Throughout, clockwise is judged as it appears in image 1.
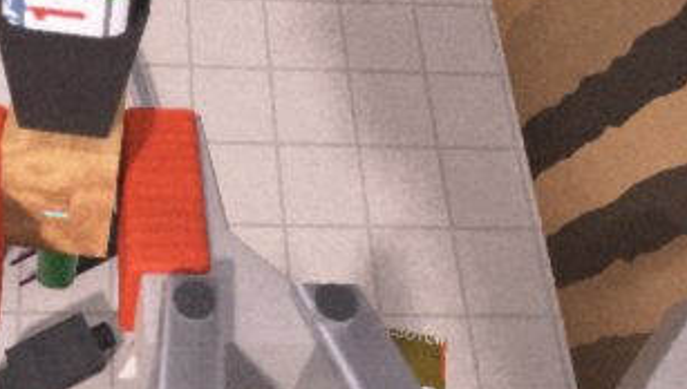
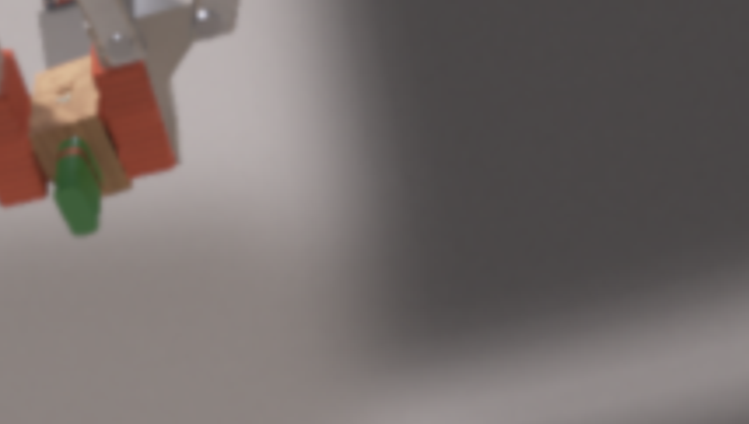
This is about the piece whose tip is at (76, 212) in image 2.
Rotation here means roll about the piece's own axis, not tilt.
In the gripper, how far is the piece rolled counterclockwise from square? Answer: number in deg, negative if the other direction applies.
-6
